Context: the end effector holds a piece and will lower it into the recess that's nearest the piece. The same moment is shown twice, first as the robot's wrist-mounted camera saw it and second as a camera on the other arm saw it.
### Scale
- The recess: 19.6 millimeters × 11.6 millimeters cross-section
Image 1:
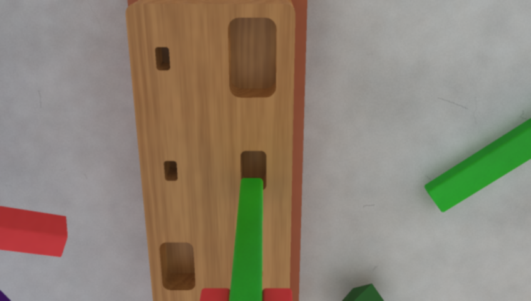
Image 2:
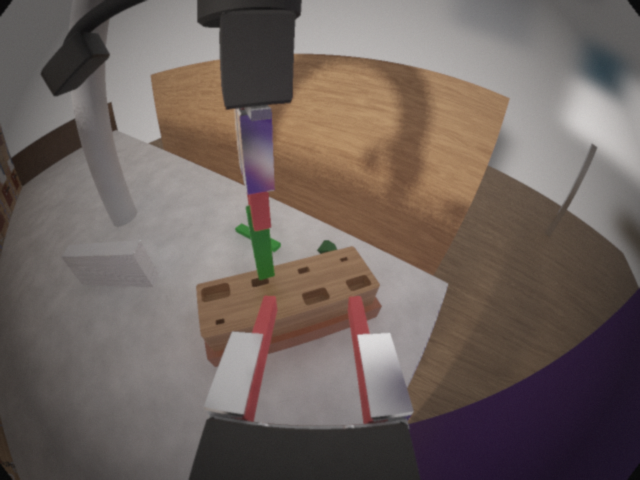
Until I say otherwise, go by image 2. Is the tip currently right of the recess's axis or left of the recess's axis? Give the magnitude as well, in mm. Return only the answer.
8.0 mm right

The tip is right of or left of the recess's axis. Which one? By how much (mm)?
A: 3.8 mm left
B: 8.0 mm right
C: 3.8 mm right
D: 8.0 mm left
B

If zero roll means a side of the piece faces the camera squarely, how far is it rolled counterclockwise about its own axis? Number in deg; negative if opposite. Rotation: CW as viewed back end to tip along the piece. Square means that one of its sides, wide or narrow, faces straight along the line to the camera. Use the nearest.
6.2

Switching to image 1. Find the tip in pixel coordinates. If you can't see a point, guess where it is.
[251, 195]

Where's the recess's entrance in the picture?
[253, 170]

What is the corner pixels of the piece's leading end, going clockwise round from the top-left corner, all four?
[242, 179], [260, 179], [260, 211], [243, 211]

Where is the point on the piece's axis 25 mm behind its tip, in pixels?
[250, 223]

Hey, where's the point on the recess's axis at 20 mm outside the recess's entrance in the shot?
[252, 190]

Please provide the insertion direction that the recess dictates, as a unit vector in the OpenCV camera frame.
[0.00, -0.38, 0.92]

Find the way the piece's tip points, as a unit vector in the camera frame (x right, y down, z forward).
[0.00, -0.38, 0.92]

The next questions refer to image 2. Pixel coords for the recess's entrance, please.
[259, 281]

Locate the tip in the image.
[266, 275]

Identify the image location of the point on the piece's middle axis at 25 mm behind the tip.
[263, 259]

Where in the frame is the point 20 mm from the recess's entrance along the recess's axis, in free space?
[257, 269]

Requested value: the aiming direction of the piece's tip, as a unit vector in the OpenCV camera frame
[-0.06, 0.73, 0.68]

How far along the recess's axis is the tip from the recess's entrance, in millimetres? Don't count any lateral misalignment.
8.4 mm

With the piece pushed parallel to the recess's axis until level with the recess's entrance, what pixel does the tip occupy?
[267, 280]

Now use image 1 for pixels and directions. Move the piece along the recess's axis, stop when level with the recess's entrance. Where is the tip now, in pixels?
[252, 187]
